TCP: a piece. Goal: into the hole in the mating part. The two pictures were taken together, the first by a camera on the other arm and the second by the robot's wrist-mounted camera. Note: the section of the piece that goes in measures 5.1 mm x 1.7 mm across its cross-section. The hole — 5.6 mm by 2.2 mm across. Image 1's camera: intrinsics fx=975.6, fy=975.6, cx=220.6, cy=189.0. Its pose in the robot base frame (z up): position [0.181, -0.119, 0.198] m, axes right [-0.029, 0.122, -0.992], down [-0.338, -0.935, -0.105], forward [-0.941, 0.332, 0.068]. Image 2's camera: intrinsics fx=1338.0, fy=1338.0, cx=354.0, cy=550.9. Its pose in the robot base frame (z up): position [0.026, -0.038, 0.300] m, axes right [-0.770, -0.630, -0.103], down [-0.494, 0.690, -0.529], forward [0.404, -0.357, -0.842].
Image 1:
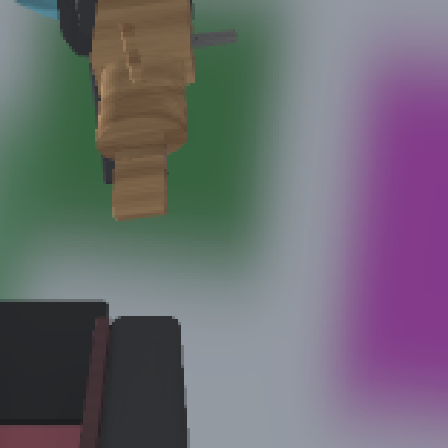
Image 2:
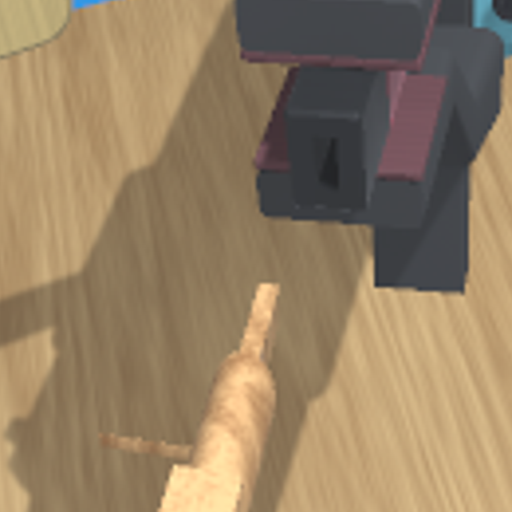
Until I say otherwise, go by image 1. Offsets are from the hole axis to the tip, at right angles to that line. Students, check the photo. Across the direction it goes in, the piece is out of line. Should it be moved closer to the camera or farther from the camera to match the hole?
Farther
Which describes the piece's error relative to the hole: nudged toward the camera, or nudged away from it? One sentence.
It's nudged toward the camera.
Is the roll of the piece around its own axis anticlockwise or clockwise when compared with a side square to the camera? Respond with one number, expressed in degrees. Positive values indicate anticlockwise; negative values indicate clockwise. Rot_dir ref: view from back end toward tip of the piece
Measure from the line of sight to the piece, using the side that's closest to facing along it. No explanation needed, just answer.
-12
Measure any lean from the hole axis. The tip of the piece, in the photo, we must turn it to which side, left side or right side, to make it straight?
left
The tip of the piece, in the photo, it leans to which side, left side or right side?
right
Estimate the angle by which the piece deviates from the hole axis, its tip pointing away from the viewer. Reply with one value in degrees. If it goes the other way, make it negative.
-3
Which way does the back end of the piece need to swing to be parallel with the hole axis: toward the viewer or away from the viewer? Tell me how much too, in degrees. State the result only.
toward, 3°
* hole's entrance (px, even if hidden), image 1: (54, 323)
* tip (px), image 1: (138, 212)
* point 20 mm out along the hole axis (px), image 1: (78, 180)
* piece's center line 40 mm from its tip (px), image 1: (145, 16)
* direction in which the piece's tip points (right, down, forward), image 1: [0.04, 0.62, -0.79]
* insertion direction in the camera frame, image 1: [0.00, 0.66, -0.75]
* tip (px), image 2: (268, 305)
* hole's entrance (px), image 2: (325, 164)
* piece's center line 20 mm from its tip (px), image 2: (224, 464)
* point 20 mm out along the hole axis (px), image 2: (277, 312)
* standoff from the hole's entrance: 11 mm
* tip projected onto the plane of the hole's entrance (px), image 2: (295, 226)
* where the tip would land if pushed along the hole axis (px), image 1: (130, 298)
